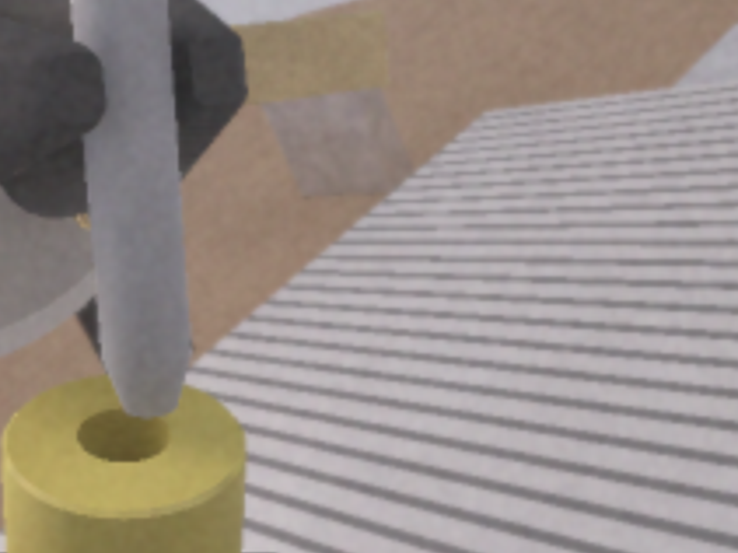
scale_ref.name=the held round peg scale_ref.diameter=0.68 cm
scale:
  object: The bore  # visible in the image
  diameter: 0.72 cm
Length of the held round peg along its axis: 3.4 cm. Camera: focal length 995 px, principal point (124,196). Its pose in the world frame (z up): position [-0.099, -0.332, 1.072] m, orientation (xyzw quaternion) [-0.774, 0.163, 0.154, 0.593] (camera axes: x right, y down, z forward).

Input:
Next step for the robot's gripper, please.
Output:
Swing the held round peg's rear end 4.7° to the right and 9.3° nearer to the camera, pivoting on its tip. Move the held round peg 2.0 mm to the left and 0.8 mm nearer to the camera. Then slide it straight in.
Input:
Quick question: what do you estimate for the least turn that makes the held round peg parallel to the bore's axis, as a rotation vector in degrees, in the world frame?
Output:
[9, 4, -4]
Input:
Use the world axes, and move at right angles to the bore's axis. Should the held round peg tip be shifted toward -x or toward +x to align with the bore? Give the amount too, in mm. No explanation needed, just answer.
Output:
-x, 1.9 mm
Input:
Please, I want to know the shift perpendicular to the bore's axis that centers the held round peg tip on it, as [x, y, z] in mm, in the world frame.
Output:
[-1.9, -0.6, 0.8]
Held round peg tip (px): (150,406)
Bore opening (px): (124,434)
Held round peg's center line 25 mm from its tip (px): (125,76)
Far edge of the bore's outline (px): (124,408)
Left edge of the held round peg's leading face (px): (124,408)
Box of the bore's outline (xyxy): [77, 408, 171, 462]
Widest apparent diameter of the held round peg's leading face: 53 px
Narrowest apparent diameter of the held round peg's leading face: 21 px
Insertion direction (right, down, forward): [0.00, 0.94, 0.35]
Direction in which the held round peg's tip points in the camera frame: [0.08, 0.98, 0.19]
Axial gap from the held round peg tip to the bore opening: 2.0 mm
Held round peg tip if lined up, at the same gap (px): (124,411)
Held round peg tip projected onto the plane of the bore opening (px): (150,428)
